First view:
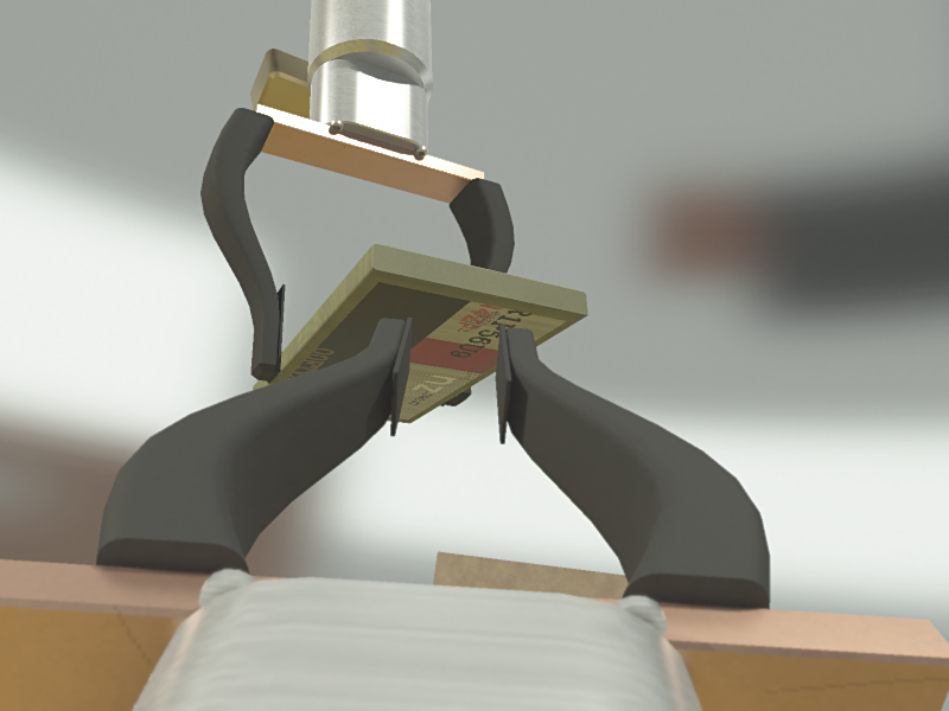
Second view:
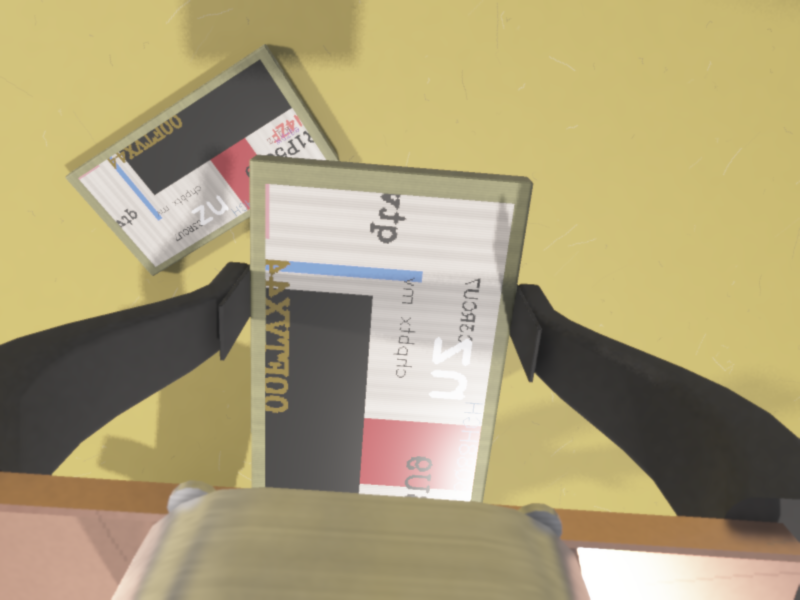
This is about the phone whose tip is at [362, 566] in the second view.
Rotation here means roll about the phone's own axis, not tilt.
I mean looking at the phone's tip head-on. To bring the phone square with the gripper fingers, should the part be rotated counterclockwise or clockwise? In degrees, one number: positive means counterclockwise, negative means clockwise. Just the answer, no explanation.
0
